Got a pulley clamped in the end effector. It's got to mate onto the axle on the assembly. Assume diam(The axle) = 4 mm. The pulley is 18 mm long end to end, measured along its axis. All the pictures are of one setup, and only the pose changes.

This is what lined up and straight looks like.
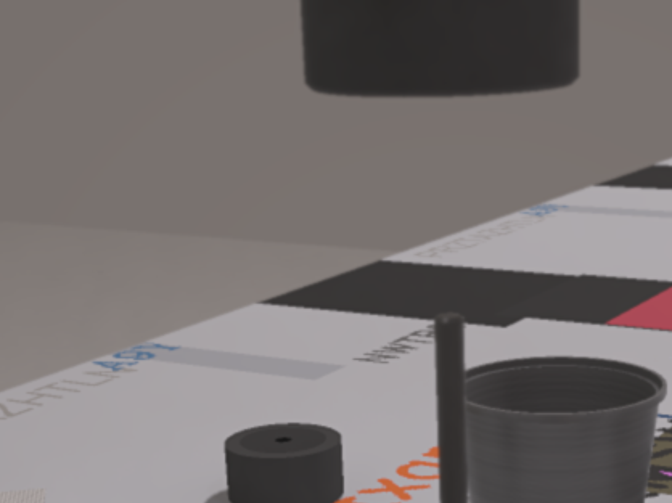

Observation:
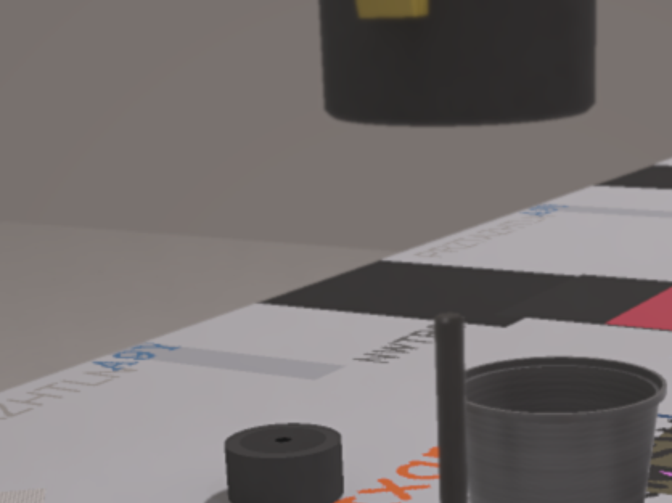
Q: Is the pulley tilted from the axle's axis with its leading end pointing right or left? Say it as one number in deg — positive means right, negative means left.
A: 0

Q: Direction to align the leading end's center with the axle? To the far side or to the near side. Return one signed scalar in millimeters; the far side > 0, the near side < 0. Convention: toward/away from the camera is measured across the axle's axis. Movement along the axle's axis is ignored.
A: -1.6

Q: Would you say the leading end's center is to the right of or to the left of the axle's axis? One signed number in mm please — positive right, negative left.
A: 2.2

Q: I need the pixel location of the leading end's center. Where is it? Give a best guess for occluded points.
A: [460, 111]

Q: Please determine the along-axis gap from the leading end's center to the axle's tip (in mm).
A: 26.4

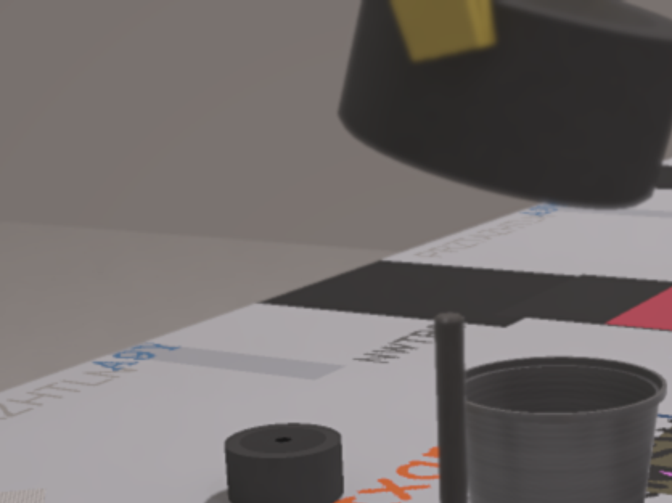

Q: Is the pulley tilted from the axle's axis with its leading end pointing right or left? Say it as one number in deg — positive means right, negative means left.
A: -15

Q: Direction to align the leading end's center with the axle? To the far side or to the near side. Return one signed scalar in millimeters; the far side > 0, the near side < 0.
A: 34.0

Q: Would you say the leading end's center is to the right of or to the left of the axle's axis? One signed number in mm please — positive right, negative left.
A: 5.9

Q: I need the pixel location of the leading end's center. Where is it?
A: [495, 157]

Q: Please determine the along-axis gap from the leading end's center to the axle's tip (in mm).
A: 25.0

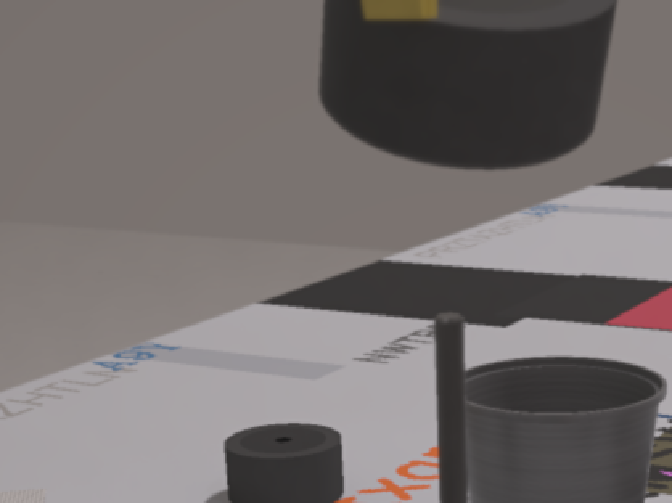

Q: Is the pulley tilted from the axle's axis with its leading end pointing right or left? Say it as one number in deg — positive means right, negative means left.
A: -7

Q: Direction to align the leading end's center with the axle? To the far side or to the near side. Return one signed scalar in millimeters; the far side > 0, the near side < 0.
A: 3.7

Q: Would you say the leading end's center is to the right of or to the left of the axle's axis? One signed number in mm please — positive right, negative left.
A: 1.8

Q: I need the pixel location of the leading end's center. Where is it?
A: [457, 108]

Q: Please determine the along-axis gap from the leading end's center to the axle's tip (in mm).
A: 27.4
